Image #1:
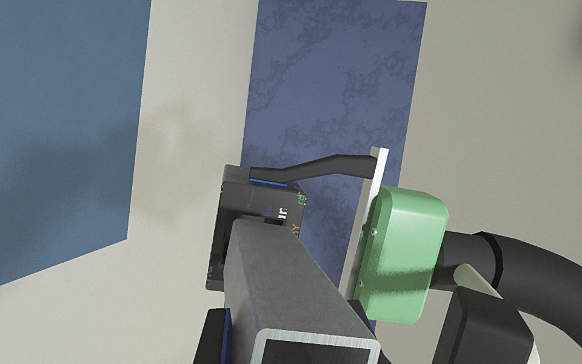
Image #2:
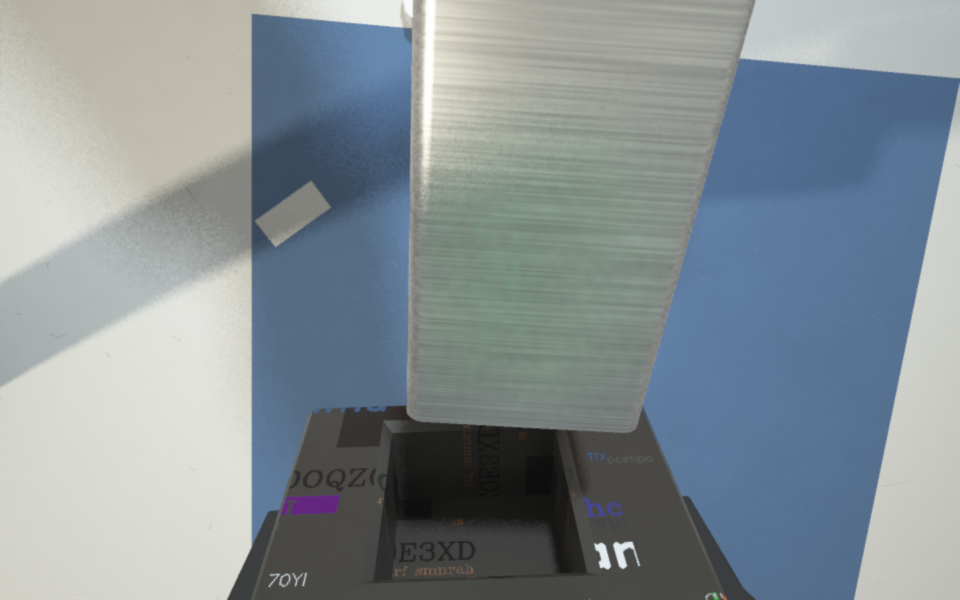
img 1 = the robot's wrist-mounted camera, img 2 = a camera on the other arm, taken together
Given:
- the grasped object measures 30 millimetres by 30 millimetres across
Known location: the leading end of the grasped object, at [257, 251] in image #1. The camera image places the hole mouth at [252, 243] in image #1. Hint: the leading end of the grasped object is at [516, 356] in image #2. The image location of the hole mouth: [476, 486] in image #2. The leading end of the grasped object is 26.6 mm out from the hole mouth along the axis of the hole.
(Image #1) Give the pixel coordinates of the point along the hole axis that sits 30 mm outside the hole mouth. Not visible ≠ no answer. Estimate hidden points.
[255, 265]
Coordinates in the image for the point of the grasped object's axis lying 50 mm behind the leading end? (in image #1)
[272, 294]
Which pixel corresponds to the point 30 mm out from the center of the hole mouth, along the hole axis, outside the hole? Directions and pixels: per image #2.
[473, 338]
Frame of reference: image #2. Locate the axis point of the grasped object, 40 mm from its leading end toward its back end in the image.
[553, 73]
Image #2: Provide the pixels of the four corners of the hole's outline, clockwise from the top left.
[391, 426], [555, 420], [588, 565], [372, 573]
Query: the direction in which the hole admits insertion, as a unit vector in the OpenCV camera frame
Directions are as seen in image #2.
[0.02, 0.88, 0.48]
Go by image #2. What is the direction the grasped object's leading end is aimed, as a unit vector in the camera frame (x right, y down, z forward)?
[-0.06, 0.86, 0.51]
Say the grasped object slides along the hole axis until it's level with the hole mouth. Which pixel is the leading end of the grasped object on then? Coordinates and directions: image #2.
[513, 485]
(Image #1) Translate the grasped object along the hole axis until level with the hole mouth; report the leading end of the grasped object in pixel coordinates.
[254, 233]
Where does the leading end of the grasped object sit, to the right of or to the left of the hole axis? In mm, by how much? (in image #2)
Right, 6.3 mm
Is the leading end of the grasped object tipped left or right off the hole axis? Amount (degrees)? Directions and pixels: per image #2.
Left, 5°
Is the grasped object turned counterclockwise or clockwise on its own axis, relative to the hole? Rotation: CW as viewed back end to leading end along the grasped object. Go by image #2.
Clockwise
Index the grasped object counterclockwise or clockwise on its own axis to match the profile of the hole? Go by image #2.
Counterclockwise
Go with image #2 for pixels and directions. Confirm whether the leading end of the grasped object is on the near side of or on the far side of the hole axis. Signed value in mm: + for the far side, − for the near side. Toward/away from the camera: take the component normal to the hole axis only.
0.4
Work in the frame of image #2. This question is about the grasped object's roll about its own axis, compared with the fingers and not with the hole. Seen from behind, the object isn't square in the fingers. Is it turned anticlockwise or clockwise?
clockwise
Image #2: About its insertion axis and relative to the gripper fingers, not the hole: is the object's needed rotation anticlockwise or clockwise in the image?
anticlockwise
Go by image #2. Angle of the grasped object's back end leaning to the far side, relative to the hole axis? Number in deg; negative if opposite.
-2
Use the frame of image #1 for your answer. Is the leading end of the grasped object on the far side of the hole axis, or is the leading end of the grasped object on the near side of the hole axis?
Near side
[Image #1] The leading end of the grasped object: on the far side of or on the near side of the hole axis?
Near side
